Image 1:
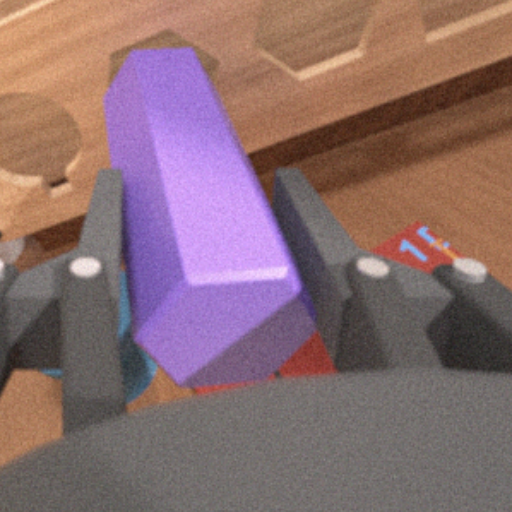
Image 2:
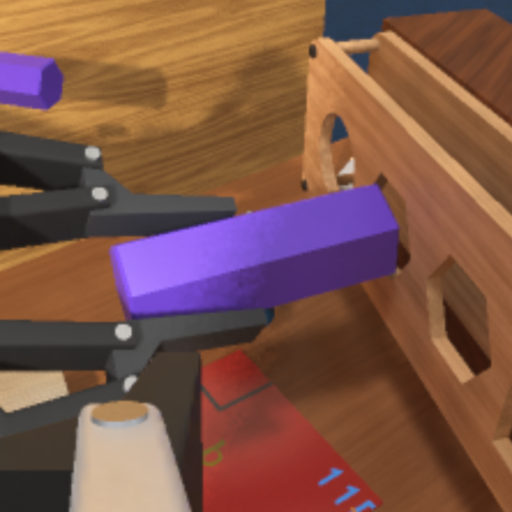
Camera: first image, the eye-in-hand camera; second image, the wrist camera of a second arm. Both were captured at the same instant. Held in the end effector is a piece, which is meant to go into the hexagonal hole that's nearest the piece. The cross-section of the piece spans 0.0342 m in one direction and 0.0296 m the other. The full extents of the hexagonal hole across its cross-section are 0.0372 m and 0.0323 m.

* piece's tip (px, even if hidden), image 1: (160, 93)
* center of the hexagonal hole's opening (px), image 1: (161, 85)
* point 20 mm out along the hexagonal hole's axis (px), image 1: (164, 121)
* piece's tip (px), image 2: (377, 228)
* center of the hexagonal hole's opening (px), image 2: (386, 227)
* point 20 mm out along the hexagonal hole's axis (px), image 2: (330, 236)
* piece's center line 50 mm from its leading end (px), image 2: (238, 264)
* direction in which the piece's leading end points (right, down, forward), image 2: [0.94, -0.24, 0.25]
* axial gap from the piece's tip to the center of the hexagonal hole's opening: 3.0 mm
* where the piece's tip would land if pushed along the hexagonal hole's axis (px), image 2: (385, 227)
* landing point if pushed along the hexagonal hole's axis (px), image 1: (159, 88)

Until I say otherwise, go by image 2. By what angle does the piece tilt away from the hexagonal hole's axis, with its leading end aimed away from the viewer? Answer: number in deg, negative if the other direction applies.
3.2

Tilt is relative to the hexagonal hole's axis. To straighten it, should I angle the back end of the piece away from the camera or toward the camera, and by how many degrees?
Away from the camera, 3.2 degrees

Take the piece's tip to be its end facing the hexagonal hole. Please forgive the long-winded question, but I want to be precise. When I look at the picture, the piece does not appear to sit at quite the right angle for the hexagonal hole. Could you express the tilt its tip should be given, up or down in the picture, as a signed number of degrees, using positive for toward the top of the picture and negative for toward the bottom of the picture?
-4.8°

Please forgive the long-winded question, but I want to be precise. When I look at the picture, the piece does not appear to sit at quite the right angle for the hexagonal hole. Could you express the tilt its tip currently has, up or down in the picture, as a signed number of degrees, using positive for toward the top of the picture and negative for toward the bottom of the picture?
+4.8°

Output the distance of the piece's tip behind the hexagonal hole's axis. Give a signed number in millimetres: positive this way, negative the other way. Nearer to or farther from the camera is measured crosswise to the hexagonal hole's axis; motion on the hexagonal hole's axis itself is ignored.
1.1

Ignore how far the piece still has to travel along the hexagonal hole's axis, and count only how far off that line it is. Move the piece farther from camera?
No

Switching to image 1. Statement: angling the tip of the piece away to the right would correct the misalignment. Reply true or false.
true

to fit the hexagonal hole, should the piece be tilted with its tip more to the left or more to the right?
right
